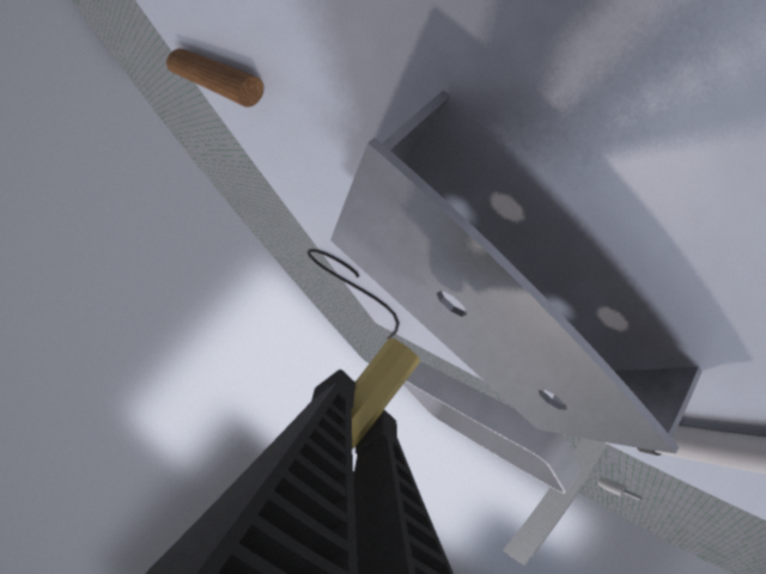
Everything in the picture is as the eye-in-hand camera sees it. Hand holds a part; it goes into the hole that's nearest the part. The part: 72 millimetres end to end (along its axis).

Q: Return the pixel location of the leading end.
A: (404, 349)
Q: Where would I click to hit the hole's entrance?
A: (451, 303)
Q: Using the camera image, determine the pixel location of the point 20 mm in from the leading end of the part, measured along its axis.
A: (370, 394)
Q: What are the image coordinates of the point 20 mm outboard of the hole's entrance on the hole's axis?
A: (418, 344)
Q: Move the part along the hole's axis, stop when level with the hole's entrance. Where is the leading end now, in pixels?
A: (446, 299)
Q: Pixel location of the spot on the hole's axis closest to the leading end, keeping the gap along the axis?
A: (410, 354)
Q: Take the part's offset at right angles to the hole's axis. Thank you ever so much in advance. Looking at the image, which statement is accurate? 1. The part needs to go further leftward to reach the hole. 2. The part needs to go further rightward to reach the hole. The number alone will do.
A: 2
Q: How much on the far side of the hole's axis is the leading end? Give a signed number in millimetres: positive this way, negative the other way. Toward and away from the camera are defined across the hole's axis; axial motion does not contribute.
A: 0
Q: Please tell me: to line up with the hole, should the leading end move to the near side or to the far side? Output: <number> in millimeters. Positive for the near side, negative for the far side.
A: 0
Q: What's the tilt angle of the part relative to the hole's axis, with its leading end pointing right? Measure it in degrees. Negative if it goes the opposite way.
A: -3
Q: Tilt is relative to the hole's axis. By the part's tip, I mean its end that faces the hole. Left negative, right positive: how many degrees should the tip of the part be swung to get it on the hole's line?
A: 3°
